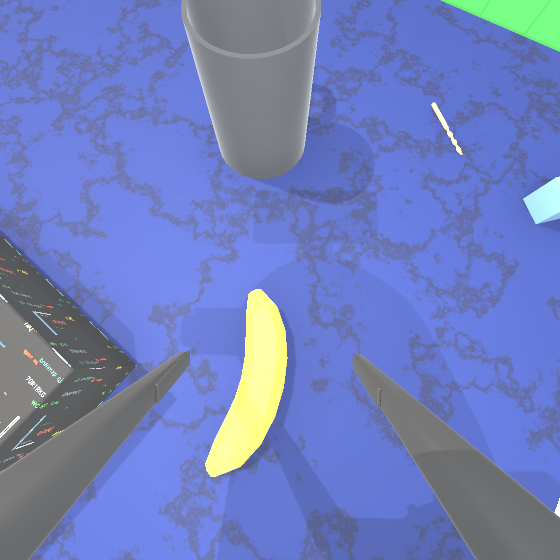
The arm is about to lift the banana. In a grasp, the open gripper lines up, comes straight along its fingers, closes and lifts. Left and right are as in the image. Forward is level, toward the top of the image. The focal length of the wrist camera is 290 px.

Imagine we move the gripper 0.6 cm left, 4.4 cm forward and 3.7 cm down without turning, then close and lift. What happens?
The fingers miss it, and close on air.

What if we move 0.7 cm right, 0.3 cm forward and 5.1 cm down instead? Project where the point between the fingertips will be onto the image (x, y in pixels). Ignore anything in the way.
(282, 353)

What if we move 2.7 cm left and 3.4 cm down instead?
(230, 358)

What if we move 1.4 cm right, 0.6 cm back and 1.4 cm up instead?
(298, 371)
